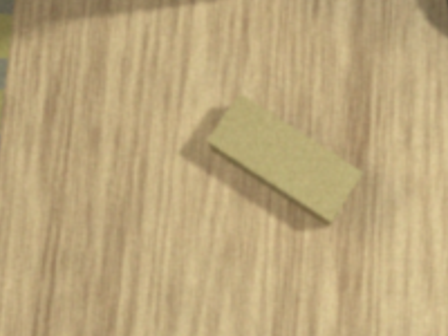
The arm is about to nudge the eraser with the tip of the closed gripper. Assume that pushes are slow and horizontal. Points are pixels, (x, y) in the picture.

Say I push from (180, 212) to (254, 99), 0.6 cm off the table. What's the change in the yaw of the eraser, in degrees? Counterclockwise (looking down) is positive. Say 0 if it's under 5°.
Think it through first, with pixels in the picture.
In the picture, it goes mostly up.
The center of mass is at (285, 161).
The push's line passes left of the center of mass.
Pushing up, left of the center of mass, turns it clockwise.
Answer: -47
